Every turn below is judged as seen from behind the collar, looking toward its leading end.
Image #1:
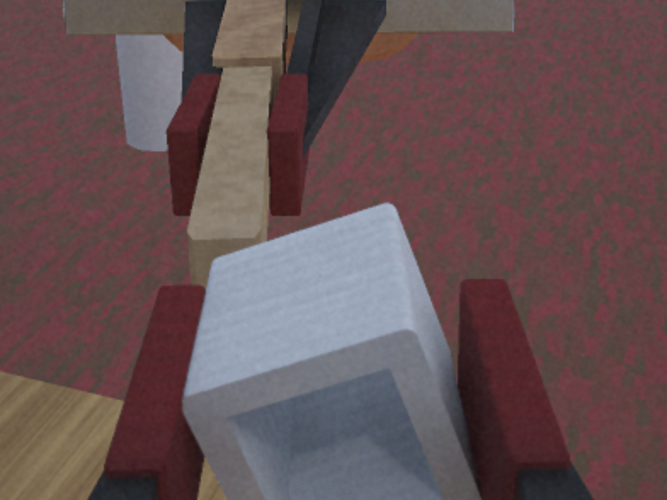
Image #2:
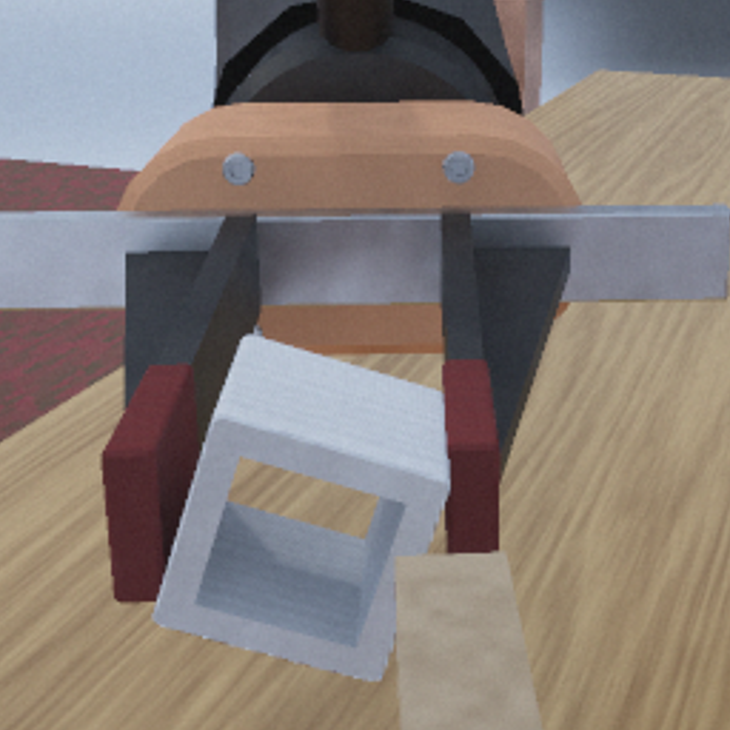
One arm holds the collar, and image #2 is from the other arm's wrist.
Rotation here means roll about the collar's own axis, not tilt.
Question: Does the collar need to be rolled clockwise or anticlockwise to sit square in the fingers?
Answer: clockwise
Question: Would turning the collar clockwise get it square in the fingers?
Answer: yes
